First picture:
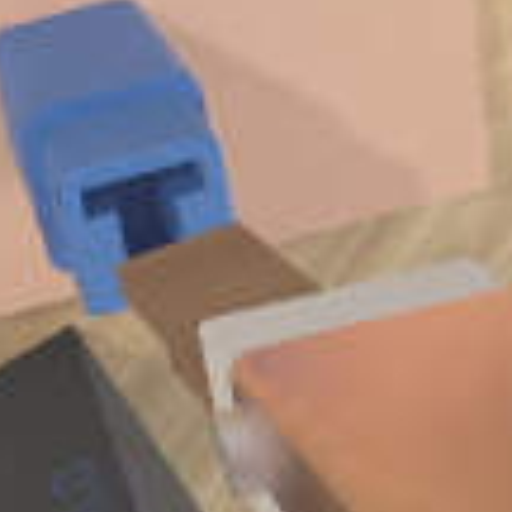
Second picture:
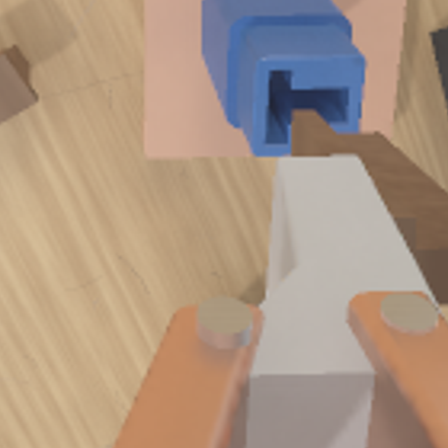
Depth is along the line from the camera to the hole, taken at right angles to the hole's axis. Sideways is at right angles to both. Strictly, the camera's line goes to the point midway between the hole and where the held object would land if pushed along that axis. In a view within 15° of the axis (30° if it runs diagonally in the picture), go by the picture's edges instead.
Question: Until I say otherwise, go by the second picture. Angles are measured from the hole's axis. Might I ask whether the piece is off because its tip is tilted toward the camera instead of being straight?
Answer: No
